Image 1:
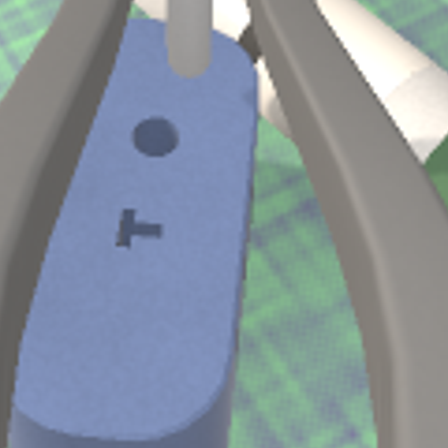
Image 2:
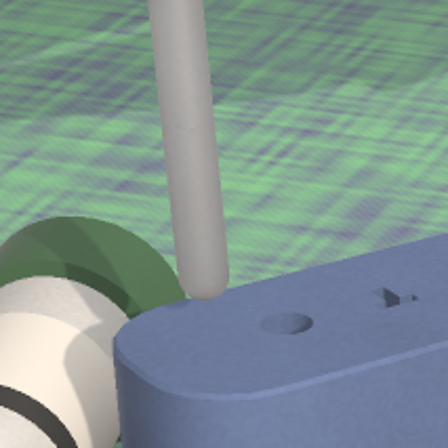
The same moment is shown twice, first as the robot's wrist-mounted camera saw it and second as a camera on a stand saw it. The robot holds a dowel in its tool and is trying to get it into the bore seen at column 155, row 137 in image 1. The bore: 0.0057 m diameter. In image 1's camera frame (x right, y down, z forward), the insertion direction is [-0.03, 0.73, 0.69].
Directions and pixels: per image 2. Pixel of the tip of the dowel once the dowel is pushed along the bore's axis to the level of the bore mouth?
(208, 330)
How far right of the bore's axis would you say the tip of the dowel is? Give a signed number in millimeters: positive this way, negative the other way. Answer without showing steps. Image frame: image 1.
4.1
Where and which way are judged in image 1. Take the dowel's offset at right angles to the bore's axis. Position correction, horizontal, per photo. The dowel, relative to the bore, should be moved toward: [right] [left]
Left
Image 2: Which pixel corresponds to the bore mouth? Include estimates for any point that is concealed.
(286, 323)
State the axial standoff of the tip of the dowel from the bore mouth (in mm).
3.8
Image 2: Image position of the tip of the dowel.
(206, 297)
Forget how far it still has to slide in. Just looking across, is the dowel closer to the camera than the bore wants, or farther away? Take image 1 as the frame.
farther away
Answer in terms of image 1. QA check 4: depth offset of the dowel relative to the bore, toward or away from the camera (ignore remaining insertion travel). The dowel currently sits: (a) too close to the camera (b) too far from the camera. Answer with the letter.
b
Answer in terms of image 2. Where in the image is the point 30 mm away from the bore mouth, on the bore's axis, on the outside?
(269, 58)
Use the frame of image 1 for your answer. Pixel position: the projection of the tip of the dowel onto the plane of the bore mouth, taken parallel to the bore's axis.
(189, 88)
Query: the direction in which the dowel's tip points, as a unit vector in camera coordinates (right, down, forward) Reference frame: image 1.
[-0.02, 0.75, 0.66]
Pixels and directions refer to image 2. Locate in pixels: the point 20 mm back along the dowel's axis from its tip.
(187, 123)
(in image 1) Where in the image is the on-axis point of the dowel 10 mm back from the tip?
(189, 14)
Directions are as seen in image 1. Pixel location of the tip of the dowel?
(189, 69)
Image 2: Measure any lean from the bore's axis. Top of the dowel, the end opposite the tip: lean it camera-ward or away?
Away
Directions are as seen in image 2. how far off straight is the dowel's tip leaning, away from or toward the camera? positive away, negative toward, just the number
+2°
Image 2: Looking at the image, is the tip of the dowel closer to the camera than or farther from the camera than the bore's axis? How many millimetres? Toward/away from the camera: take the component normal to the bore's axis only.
0.7 mm closer
